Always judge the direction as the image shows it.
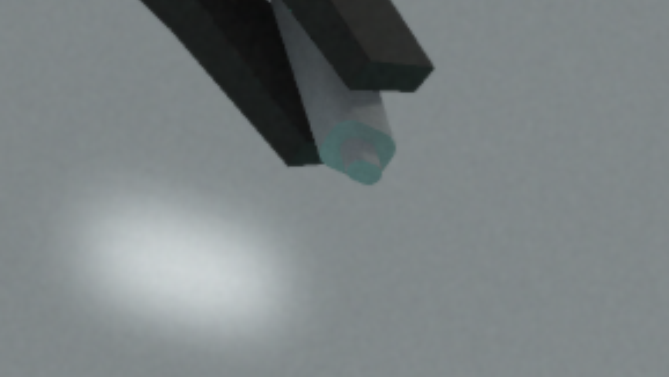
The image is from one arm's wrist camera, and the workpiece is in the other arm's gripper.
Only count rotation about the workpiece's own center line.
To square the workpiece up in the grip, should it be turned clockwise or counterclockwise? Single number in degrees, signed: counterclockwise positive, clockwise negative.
-7
